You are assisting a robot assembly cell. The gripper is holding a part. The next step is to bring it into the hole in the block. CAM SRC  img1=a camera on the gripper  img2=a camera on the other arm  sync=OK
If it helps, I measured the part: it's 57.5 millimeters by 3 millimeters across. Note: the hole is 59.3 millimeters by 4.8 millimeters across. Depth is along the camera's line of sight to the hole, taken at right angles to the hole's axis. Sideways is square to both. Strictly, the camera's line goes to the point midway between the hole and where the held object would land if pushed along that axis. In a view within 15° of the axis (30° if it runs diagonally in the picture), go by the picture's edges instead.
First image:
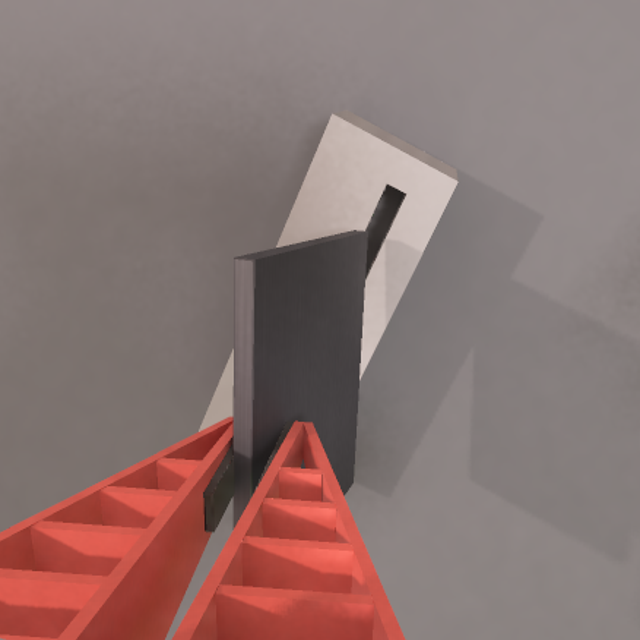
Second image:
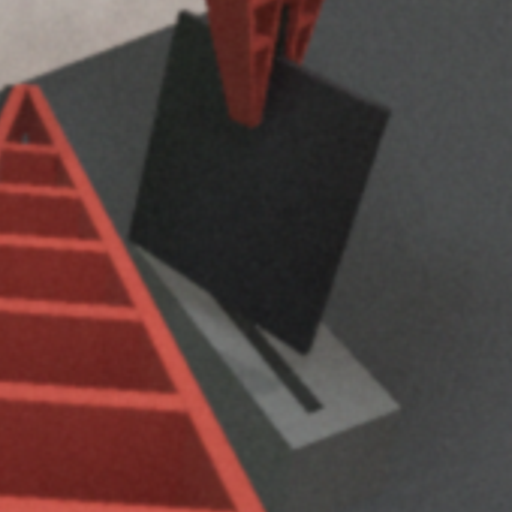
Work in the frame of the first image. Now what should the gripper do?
Swing the part's rear end 10.1° right and 2.1° away from the camera, pivoting on its leading end. Twist it 22.5° clockwise, as seen from its rear end. Shift the part 7 mm left and 8 mm toward the camera. Then push it straight in.
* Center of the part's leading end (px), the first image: x=354, y=362
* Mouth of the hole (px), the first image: x=340, y=308
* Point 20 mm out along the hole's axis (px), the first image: x=329, y=332
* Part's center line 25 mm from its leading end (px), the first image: x=322, y=389
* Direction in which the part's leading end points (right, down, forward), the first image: [0.16, -0.31, 0.94]
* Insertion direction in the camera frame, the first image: [0.01, -0.41, 0.91]
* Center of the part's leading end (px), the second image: x=213, y=293
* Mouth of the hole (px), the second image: x=251, y=332
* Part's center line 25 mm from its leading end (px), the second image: x=236, y=210
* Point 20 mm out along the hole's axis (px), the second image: x=257, y=270
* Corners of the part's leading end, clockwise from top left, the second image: x=127, y=240, x=134, y=236, x=310, y=352, x=303, y=357
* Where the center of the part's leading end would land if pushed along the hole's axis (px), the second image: x=211, y=324
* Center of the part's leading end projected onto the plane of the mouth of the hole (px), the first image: x=358, y=349
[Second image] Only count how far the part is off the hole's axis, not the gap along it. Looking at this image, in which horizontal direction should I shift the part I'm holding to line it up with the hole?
To the right.
